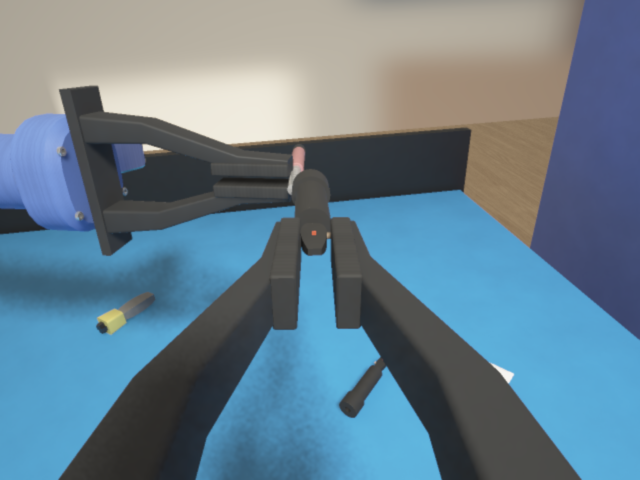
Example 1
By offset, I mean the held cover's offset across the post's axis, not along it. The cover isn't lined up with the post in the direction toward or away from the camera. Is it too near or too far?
Too near
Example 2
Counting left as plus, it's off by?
-8 mm
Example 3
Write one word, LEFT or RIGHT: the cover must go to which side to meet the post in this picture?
LEFT
